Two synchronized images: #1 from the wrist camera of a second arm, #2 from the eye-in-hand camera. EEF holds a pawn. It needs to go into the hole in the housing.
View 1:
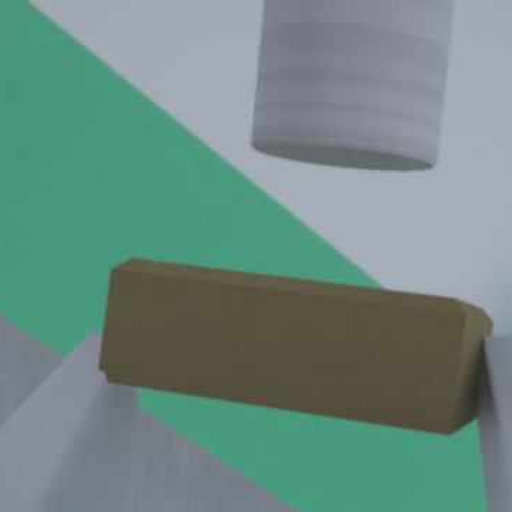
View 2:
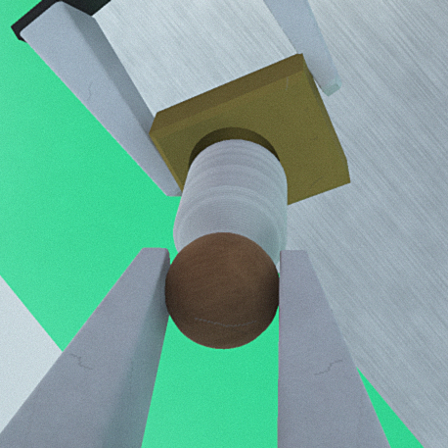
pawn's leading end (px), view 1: (343, 158)
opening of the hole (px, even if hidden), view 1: (358, 289)
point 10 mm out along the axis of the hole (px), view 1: (367, 223)
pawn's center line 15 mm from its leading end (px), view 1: (354, 54)
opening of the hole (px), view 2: (234, 169)
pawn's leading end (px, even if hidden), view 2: (236, 185)
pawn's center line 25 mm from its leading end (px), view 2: (230, 231)
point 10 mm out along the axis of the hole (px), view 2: (232, 186)
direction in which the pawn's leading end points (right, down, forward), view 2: [0.04, -0.51, 0.86]
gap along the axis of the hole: 18.6 mm
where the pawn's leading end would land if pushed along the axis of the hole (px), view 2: (240, 154)
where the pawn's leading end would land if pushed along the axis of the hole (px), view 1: (327, 285)
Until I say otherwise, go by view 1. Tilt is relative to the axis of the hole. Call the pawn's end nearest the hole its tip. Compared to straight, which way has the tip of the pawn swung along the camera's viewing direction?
Away from the camera
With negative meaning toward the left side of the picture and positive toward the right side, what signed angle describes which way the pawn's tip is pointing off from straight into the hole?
+2°
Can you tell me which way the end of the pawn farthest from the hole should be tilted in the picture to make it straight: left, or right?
Right
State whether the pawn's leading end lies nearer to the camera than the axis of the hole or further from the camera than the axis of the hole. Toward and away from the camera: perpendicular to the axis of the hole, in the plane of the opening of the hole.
nearer
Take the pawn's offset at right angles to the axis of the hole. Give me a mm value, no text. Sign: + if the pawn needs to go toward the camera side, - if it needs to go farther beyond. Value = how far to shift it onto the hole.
-3.0
